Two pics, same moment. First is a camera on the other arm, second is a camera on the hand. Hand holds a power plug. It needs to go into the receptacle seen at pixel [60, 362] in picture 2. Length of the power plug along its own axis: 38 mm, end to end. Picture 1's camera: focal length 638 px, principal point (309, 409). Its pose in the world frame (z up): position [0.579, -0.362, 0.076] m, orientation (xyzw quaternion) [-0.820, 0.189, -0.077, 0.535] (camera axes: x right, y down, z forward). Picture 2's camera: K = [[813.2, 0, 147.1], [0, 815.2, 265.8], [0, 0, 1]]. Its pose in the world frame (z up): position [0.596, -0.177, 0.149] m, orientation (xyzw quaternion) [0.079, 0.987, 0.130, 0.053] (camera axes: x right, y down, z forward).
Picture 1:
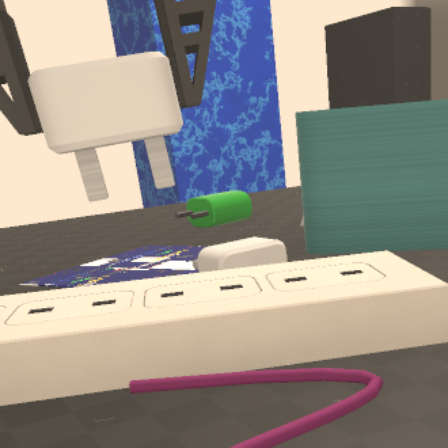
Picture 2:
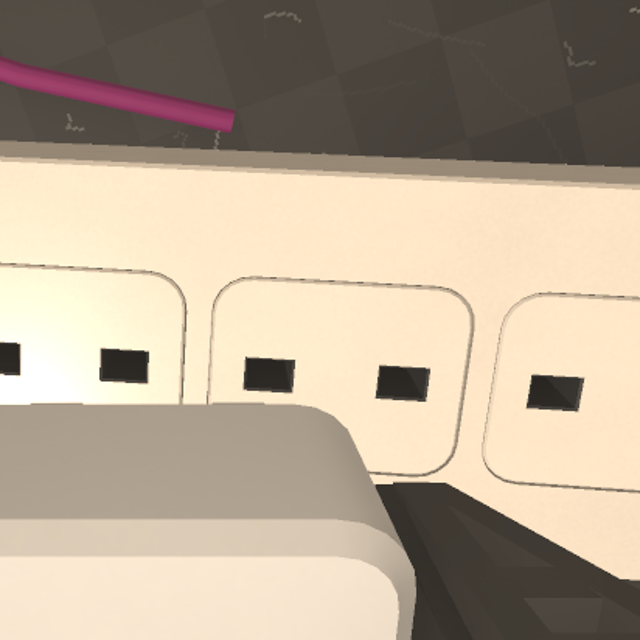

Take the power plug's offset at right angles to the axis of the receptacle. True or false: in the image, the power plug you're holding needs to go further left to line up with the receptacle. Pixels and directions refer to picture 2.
True
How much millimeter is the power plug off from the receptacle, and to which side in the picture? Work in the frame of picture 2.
14.3 mm to the right
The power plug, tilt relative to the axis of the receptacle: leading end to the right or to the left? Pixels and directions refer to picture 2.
left
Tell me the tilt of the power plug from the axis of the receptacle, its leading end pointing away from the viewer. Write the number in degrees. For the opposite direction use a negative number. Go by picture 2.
-1
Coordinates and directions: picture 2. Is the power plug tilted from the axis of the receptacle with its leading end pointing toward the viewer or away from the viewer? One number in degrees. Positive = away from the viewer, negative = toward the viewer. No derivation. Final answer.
-1
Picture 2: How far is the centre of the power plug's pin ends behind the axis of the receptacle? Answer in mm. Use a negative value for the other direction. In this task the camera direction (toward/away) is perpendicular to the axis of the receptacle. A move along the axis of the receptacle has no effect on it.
-14.0
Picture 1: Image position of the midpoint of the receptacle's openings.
(201, 290)
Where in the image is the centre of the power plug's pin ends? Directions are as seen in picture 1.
(132, 193)
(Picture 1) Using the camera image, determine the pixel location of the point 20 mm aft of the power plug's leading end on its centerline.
(115, 128)
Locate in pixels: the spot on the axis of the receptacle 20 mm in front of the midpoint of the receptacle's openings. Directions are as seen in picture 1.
(193, 235)
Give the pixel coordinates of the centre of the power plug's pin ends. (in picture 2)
(147, 415)
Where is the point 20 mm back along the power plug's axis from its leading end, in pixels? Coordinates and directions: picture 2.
(147, 512)
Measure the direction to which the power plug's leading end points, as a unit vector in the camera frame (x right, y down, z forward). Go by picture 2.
[0.00, -0.31, 0.95]
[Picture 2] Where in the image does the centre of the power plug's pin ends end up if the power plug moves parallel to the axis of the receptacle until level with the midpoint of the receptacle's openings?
(166, 317)
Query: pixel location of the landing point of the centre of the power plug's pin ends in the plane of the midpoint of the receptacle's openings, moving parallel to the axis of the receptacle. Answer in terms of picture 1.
(152, 302)
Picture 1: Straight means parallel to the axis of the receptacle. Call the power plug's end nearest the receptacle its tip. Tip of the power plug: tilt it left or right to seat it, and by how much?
Left by 5°
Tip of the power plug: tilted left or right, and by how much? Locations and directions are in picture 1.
Right by 5°
